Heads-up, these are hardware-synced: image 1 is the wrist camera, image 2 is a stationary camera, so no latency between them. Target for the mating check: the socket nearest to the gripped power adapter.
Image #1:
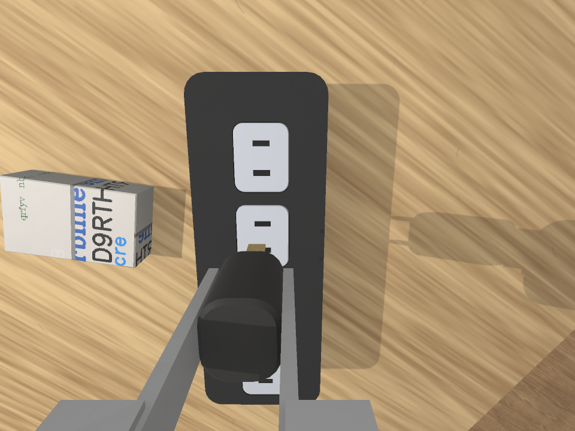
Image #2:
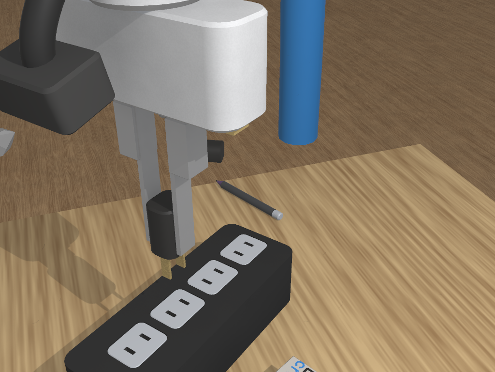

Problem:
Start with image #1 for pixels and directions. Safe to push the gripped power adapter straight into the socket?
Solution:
Yes. It's lined up and straight, so push it straight in.
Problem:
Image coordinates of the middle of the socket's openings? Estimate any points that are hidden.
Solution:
[262, 237]
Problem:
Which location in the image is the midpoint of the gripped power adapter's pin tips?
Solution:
[257, 261]
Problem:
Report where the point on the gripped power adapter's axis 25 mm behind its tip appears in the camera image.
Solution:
[250, 292]
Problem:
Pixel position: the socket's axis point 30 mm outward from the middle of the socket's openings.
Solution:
[257, 262]
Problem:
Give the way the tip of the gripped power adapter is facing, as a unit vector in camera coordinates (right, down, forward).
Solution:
[0.00, -0.25, 0.97]
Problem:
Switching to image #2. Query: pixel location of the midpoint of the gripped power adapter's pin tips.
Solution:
[174, 271]
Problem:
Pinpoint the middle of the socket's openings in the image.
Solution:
[177, 307]
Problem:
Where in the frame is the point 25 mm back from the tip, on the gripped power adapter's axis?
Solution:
[171, 238]
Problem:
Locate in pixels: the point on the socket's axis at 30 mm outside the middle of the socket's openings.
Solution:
[174, 270]
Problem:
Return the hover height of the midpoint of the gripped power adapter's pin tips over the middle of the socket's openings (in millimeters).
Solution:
29.4
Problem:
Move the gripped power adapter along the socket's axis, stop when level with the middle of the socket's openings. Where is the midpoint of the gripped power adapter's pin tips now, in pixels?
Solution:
[177, 307]
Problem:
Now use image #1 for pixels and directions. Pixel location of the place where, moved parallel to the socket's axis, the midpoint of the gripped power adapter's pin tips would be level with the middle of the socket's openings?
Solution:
[263, 236]
